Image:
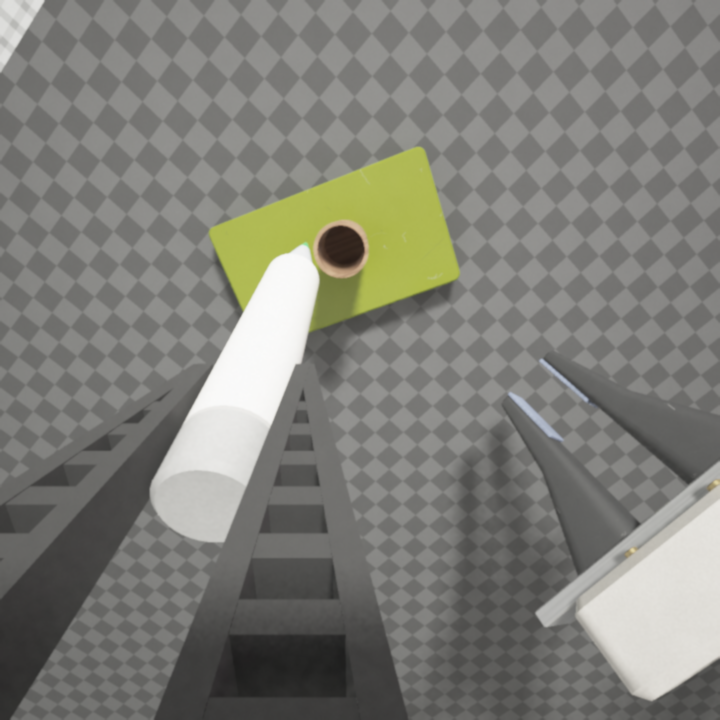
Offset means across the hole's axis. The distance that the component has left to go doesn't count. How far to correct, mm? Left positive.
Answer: -13.4 mm
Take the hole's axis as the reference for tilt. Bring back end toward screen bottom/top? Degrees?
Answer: Toward screen top, 12°
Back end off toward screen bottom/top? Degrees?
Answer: Toward screen bottom, 12°
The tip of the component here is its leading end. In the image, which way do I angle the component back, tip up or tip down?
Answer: Tip down
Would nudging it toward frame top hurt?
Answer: Yes
